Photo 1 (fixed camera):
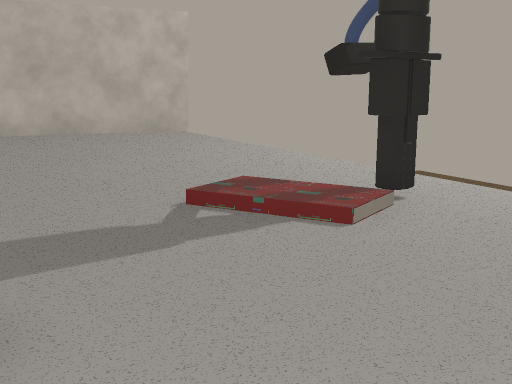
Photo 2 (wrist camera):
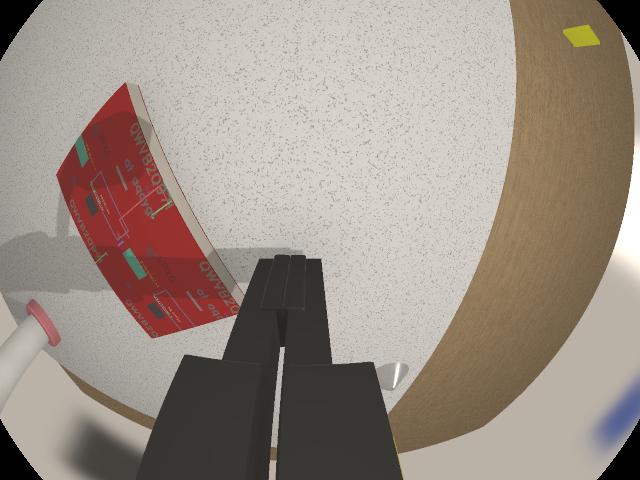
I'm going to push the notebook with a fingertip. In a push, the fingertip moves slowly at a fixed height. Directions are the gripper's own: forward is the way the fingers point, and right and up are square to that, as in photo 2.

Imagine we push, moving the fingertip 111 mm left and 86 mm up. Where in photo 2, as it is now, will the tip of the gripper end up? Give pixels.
[108, 136]

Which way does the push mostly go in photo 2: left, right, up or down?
left

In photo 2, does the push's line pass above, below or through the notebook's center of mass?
Above it

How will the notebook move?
It slides, and turns counterclockwise by about 20° (seen from above).

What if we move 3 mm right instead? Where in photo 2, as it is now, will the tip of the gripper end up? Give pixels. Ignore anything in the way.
[296, 272]

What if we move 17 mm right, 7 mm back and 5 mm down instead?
[323, 287]
